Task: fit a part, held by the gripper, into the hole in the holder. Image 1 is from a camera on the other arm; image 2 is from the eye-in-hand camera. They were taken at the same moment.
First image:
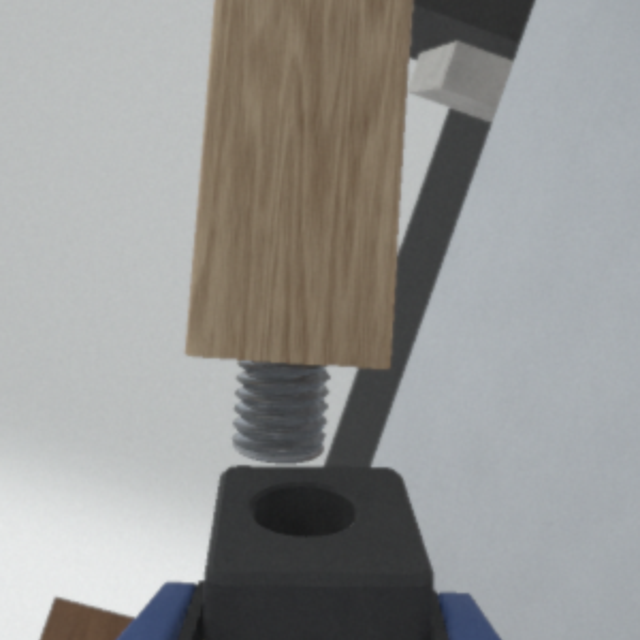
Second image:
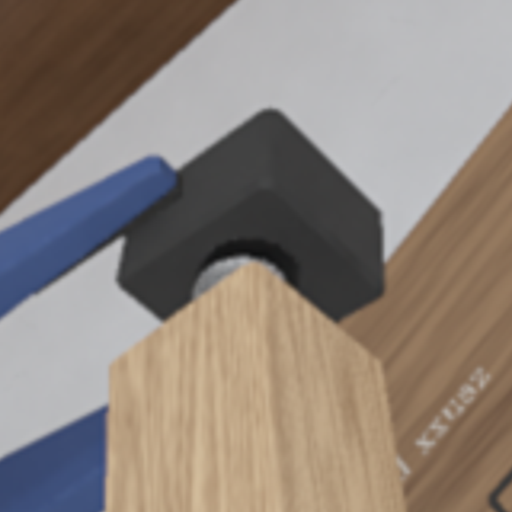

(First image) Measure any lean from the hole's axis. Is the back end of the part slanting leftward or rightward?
It slants rightward.
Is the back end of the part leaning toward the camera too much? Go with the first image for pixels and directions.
No
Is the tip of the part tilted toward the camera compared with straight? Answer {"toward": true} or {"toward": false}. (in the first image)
{"toward": true}
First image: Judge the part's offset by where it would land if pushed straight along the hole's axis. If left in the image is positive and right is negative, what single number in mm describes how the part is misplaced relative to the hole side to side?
+5 mm
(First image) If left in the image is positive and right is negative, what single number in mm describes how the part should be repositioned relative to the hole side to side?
-5 mm
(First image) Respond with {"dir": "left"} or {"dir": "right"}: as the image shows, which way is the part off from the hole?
{"dir": "left"}
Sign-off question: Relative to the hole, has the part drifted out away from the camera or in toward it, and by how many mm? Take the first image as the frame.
Out away from the camera, 2 mm
